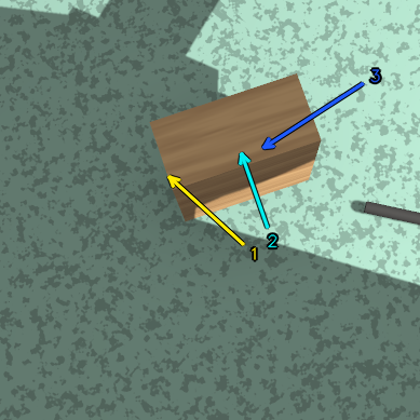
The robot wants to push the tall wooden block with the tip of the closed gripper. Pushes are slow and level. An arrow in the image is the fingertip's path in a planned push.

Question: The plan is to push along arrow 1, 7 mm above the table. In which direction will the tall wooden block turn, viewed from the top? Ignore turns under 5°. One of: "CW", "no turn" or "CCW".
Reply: CW
